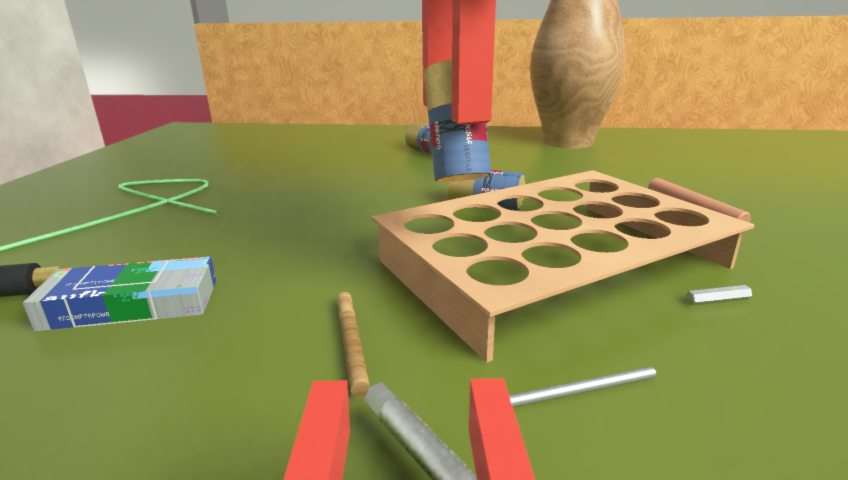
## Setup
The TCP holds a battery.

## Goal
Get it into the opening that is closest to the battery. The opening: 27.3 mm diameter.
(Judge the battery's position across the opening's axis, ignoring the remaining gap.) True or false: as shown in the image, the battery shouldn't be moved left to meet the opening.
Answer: False

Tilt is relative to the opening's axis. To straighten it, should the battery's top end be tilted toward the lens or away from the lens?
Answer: Toward the lens, 24.1 degrees.

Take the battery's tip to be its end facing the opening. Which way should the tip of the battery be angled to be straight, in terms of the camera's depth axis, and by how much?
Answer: Away from the camera, 24.1°

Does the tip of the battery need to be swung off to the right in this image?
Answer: No.
